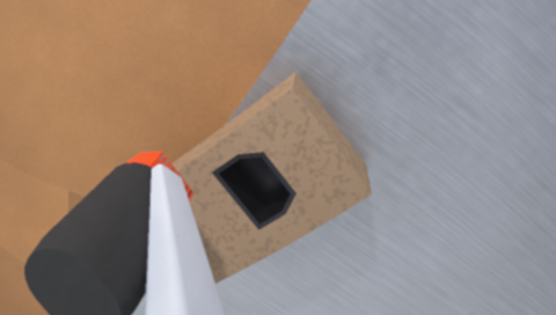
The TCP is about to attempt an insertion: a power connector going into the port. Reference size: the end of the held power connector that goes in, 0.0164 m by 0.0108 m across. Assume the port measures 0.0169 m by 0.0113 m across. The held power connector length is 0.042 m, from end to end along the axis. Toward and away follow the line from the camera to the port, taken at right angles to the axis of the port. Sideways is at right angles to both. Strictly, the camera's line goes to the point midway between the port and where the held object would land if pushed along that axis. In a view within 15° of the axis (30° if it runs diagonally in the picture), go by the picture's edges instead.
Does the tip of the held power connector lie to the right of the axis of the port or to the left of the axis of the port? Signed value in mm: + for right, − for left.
-20

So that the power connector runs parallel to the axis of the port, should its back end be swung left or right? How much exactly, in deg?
0°

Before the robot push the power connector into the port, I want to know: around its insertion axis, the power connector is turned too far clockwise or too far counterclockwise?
Too far clockwise

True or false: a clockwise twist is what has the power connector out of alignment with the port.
True

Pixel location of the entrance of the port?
(257, 187)

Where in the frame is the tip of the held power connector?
(160, 183)

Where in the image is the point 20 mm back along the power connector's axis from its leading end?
(126, 227)

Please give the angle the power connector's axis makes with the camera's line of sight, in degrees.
32

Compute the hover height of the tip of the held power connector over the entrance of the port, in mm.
13

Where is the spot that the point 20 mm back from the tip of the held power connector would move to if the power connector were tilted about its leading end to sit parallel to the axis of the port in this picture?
(126, 227)

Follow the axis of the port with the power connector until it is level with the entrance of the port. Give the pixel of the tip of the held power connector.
(176, 161)
